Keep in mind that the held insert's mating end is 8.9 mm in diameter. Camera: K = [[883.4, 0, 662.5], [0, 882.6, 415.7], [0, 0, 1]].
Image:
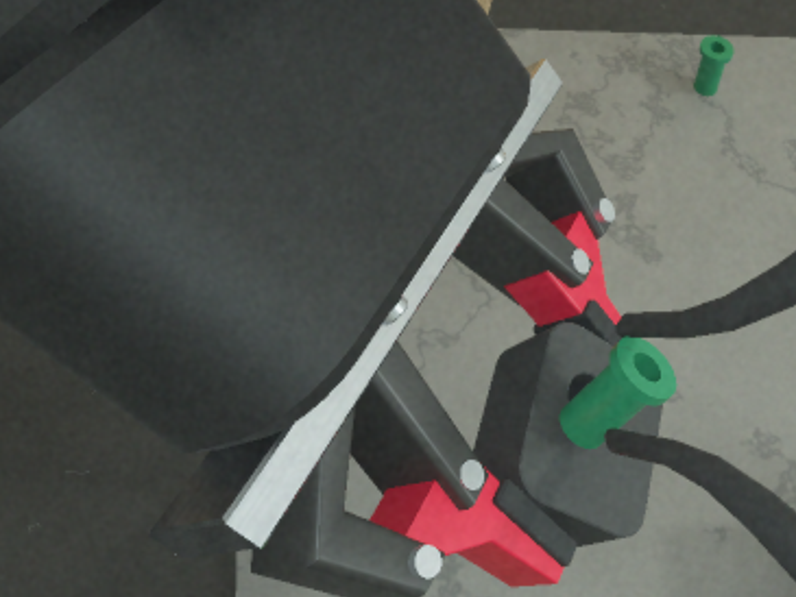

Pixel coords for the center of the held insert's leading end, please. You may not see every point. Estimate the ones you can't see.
(581, 426)

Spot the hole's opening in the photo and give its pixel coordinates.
(589, 398)

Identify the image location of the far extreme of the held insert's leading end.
(597, 421)

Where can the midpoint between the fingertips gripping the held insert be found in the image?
(618, 382)

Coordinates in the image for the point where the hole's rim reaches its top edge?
(580, 374)

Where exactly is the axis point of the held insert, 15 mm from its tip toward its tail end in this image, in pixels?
(635, 377)

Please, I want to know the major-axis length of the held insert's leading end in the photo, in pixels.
53 px

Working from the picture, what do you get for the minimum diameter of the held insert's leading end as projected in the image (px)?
33 px

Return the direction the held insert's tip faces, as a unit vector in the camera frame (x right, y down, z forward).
[-0.63, 0.53, 0.57]

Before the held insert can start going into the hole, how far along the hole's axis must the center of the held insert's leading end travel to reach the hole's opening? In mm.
2 mm

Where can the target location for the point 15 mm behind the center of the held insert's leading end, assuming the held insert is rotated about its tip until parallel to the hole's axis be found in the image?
(641, 405)

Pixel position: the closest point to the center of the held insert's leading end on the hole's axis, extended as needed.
(595, 396)

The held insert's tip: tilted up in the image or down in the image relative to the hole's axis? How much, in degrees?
down, 18 degrees

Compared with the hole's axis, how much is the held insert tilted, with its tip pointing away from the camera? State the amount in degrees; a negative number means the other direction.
-7

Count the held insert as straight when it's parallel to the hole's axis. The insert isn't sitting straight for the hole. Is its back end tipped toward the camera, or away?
Away

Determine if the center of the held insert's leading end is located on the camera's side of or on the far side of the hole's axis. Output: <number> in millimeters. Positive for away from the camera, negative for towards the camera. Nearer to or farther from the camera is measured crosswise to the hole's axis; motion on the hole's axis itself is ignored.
-6

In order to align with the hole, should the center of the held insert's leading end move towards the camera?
no

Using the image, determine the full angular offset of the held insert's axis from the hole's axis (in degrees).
19 degrees
